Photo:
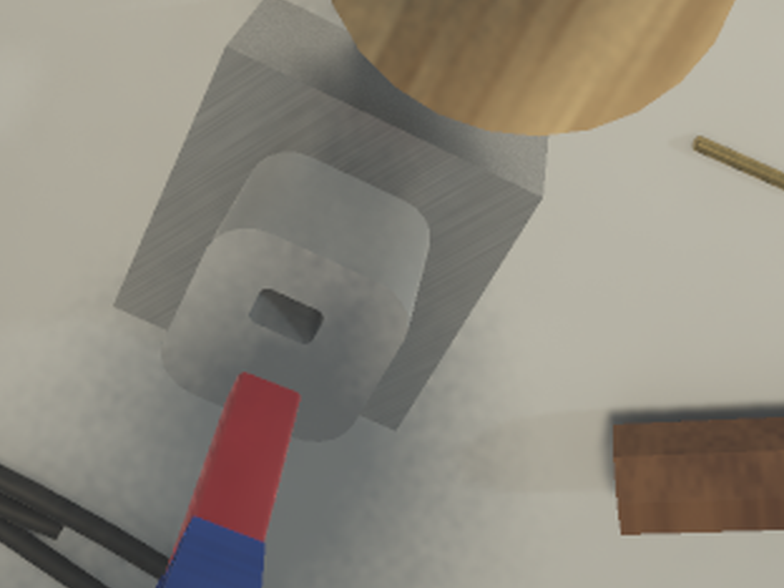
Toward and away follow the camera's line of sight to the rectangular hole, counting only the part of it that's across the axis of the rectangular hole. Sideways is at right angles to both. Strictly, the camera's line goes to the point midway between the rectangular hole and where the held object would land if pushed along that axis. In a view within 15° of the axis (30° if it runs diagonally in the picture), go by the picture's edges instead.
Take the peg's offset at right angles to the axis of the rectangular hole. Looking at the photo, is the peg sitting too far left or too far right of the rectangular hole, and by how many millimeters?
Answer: Too far right, 1.6 mm

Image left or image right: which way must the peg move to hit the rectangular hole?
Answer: Image left

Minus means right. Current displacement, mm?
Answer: -1.6 mm

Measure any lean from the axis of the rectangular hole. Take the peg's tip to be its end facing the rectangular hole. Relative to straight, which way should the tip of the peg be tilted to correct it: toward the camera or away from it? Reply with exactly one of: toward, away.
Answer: toward

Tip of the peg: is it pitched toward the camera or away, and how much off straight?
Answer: Away, 7°

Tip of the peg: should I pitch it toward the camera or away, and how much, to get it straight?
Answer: Toward, 7°

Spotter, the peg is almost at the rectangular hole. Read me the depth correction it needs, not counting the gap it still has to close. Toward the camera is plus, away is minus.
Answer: +2.0 mm

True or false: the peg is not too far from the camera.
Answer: False

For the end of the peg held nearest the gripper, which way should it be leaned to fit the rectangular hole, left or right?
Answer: left

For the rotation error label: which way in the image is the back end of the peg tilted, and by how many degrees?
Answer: Right, 4°
